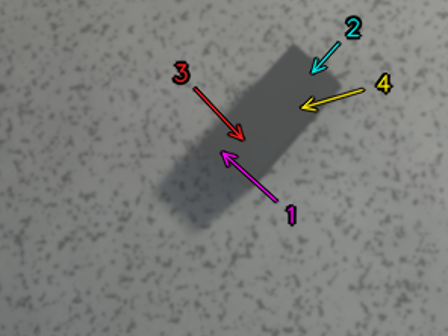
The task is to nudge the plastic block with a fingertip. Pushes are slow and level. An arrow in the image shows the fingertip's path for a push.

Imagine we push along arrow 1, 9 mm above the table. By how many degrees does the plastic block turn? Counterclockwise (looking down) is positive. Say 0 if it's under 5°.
-32
